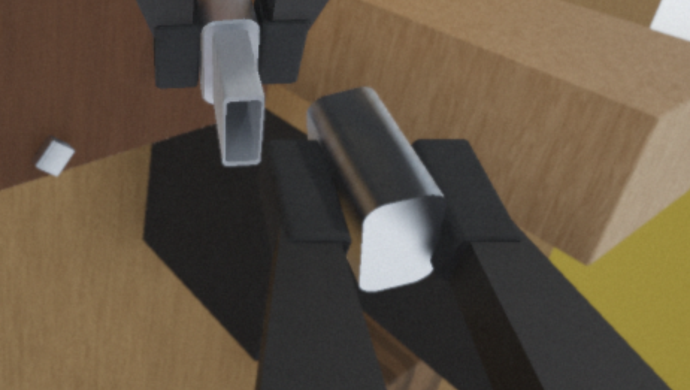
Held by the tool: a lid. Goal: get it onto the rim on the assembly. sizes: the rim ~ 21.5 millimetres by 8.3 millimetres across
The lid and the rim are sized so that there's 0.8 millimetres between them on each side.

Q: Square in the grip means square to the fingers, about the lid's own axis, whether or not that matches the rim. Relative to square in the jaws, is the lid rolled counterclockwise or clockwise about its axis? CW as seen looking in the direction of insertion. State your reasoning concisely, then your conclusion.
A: Across its leading end, its midline runs from (307, 144) to (373, 128)
Square in the fingers, that would run from (307, 140) to (372, 132)
So it's rolled about 11° counterclockwise
Answer: counterclockwise
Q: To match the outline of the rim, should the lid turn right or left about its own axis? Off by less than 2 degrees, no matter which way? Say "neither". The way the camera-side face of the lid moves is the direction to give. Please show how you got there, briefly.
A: Across its leading end, its midline runs from (307, 144) to (373, 128)
Matched to the rim, that would run from (307, 142) to (372, 131)
So it's rolled about 6° left
Answer: right
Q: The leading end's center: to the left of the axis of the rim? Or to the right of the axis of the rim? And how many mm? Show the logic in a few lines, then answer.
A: Leading end at (340, 136), rim at (242, 132)
Gap along the axis ≈ 5.2 mm
Pushed straight on, it lands at (333, 118)
Its miss has a component of 91.6 px right
Scale that way ≈ 4.83 px/mm
Offset = 91.6 / 4.83 = 19.0 mm
Answer: 19.0 mm right
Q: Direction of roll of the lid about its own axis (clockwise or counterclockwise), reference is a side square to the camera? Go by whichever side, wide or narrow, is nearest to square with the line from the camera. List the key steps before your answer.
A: Across its leading end, its midline runs from (307, 144) to (373, 128)
Square to the camera, that would run from (309, 151) to (371, 121)
So it's rolled about 19° clockwise
Answer: clockwise
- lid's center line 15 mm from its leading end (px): (372, 195)
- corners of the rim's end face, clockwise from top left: (223, 97), (264, 95), (260, 164), (222, 166)
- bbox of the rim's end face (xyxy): [222, 95, 264, 166]
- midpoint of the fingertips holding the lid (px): (359, 161)
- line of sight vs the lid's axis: 53 degrees
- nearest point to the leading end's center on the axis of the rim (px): (246, 150)
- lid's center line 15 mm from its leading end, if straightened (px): (361, 196)
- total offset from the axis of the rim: 19.1 mm
